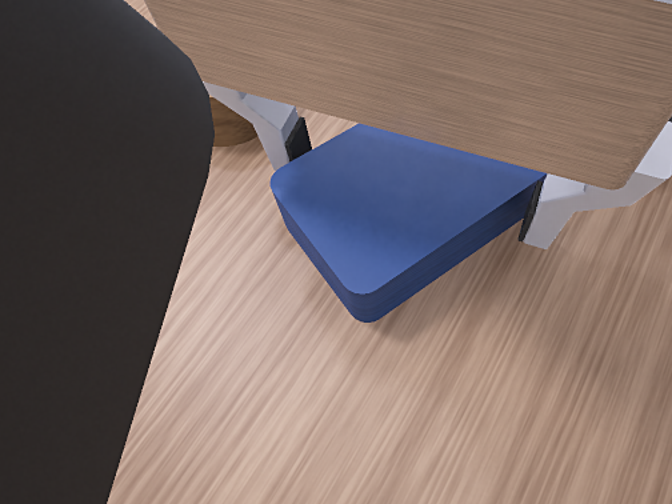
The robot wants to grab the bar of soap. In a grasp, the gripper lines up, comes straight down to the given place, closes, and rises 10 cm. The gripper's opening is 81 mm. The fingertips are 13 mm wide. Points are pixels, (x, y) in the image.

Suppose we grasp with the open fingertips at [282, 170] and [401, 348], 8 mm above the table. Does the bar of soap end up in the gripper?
Yes
